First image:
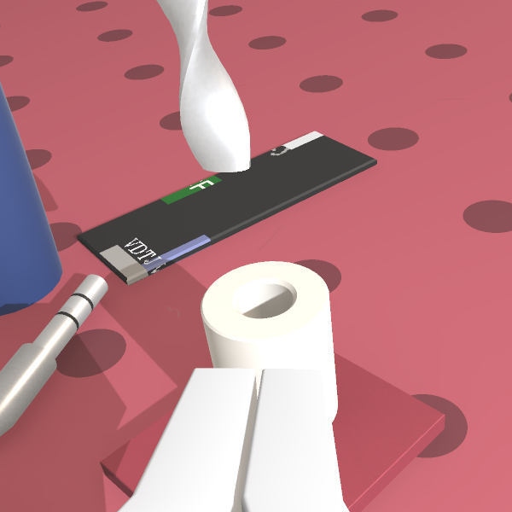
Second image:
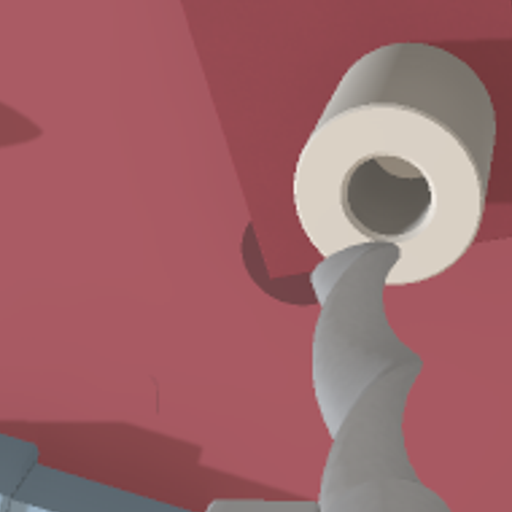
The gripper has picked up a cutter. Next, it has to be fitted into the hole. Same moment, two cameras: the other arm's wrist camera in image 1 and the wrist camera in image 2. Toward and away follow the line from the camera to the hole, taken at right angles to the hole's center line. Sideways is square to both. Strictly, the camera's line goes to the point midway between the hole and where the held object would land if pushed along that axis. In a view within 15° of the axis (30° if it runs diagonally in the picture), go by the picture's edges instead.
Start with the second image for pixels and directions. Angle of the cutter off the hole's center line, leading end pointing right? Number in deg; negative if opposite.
-10.3

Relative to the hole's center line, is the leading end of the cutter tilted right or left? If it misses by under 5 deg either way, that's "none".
left

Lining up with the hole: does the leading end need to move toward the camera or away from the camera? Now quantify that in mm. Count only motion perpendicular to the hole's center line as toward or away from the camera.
away, 3.0 mm

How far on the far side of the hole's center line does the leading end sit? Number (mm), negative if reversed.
-3.0
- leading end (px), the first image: (225, 166)
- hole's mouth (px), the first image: (264, 297)
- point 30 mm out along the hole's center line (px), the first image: (241, 147)
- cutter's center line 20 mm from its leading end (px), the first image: (191, 33)
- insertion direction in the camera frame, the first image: [0.08, 0.76, 0.65]
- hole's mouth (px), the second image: (388, 198)
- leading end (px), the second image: (356, 265)
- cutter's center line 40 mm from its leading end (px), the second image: (379, 471)
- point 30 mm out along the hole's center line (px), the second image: (353, 301)
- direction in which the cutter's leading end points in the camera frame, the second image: [-0.15, -0.52, 0.84]
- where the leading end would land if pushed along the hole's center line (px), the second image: (388, 174)
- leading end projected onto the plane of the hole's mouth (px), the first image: (249, 304)
